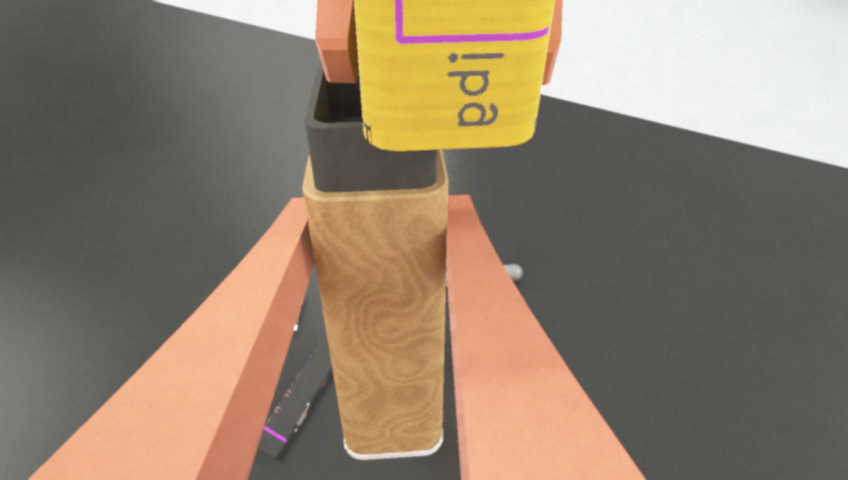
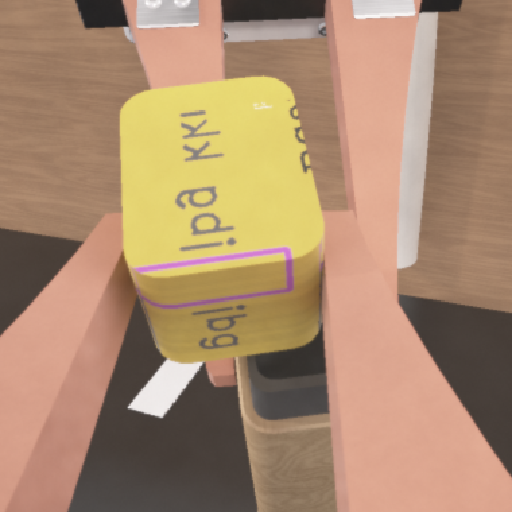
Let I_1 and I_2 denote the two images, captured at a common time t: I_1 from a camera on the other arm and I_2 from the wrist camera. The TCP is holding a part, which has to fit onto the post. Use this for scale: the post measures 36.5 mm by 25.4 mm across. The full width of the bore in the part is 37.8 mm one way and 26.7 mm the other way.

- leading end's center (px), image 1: (440, 95)
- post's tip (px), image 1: (371, 89)
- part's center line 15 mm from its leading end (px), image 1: (442, 18)
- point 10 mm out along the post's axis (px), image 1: (368, 41)
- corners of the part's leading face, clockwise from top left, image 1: (362, 57), (495, 53), (542, 145), (364, 153)
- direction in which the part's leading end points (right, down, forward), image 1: [-0.01, 0.76, 0.65]
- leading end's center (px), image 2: (230, 262)
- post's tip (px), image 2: (307, 296)
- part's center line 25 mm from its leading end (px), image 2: (216, 173)
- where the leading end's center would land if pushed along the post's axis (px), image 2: (230, 267)
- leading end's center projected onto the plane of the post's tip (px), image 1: (439, 103)
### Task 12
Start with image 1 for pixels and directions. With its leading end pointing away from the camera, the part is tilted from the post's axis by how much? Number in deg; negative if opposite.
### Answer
3
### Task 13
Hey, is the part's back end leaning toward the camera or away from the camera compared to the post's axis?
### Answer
toward
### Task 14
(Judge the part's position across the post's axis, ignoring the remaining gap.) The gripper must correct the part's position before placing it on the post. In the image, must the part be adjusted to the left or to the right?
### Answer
To the left
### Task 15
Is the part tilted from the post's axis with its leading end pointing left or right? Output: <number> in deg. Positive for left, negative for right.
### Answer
1
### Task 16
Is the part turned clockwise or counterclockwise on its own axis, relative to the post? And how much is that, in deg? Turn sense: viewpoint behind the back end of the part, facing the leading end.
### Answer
counterclockwise, 1°
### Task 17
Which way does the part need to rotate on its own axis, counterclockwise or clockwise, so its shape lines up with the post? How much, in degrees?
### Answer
clockwise, 1°
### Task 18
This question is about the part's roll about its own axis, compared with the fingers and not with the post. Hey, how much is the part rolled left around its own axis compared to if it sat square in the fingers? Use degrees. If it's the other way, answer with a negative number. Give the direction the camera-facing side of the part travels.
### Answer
-9
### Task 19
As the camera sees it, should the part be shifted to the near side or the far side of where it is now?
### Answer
the far side
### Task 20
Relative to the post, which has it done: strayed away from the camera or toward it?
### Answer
toward
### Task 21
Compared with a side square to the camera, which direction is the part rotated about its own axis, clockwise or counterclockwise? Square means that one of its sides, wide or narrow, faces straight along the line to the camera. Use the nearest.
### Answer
counterclockwise
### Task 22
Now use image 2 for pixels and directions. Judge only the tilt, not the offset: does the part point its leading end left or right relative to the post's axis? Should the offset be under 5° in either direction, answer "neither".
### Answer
neither
